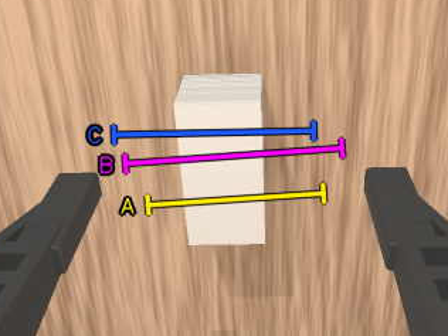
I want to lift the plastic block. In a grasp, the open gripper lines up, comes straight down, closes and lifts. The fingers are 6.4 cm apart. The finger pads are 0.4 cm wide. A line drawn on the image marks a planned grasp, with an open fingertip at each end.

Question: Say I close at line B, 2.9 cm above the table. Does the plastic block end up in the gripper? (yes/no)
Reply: no
